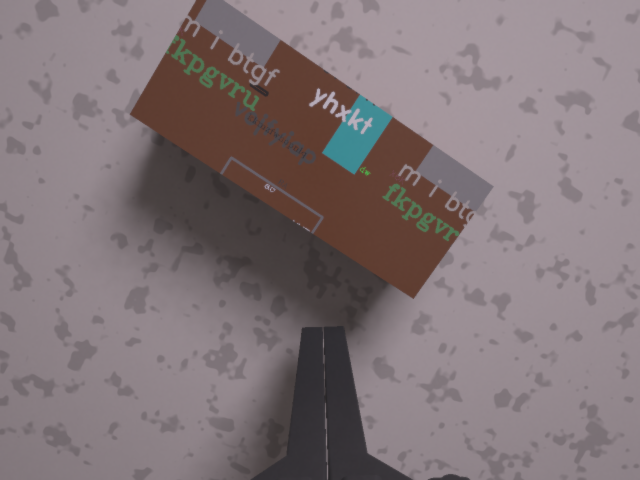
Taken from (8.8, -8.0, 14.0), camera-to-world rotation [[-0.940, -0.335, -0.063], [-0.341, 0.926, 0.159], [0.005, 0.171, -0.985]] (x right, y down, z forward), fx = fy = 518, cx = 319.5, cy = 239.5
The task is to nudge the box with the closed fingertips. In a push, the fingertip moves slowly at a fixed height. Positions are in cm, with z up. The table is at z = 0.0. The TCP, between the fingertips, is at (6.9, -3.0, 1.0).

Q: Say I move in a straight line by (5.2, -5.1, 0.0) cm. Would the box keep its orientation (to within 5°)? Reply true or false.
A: false
